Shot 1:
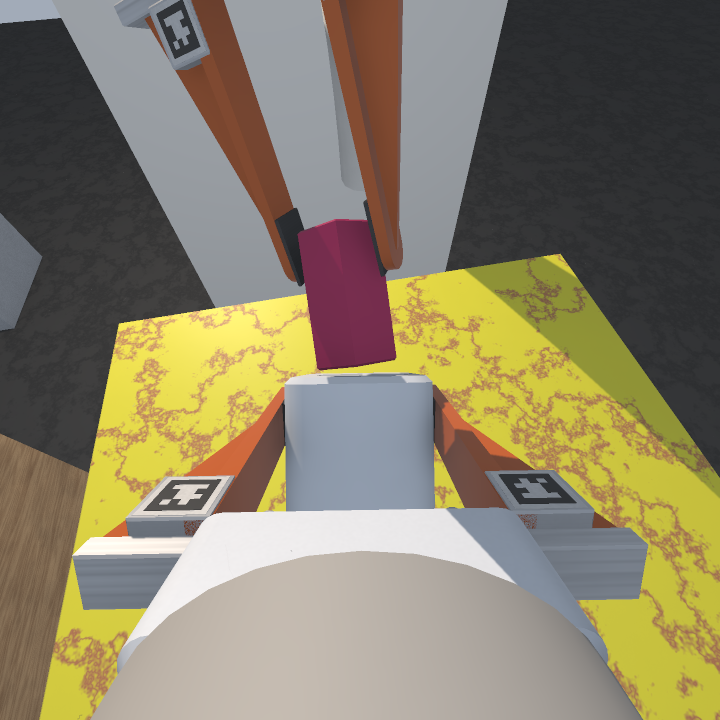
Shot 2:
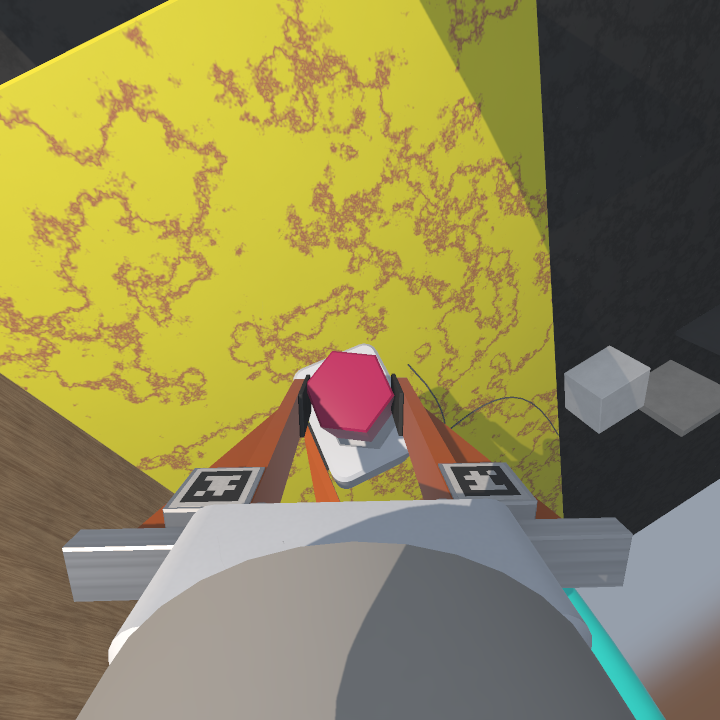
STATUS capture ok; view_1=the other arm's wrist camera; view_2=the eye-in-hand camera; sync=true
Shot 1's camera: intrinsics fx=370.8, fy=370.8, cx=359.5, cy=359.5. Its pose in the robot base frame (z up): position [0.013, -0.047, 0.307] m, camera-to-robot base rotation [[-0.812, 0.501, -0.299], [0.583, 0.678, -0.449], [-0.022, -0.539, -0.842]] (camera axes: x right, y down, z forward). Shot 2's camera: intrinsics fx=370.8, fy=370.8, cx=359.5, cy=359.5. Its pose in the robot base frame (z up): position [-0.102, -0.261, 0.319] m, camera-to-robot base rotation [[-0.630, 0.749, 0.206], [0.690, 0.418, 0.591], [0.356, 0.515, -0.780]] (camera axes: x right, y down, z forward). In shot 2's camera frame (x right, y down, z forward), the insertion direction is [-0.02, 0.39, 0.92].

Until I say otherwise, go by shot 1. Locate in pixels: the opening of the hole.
(362, 374)
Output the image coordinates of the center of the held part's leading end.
(357, 363)
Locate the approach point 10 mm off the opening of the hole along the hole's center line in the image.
(362, 352)
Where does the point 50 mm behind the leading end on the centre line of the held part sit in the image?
(342, 252)
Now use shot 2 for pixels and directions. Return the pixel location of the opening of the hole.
(362, 413)
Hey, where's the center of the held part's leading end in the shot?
(358, 410)
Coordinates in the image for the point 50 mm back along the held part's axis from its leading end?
(350, 393)
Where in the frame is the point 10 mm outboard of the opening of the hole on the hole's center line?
(362, 408)
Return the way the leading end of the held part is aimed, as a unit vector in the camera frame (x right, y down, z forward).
[0.06, 0.28, 0.96]
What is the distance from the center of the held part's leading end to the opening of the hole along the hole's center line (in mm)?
4.9 mm
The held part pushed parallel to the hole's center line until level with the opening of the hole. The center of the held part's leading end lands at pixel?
(357, 412)
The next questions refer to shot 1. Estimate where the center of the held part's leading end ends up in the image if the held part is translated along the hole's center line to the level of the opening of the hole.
(358, 374)
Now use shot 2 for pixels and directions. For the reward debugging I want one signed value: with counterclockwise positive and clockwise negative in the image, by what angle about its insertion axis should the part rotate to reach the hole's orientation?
2°
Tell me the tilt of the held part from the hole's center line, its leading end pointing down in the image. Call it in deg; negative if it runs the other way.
-7
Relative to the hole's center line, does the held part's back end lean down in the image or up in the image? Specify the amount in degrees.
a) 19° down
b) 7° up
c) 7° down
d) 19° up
c
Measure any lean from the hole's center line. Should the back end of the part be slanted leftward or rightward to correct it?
It should be slanted rightward.
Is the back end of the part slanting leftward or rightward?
It slants leftward.
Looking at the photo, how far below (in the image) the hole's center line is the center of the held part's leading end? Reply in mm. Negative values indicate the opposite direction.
-0.5
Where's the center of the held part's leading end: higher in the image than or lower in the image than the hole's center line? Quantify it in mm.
Higher, 0.5 mm
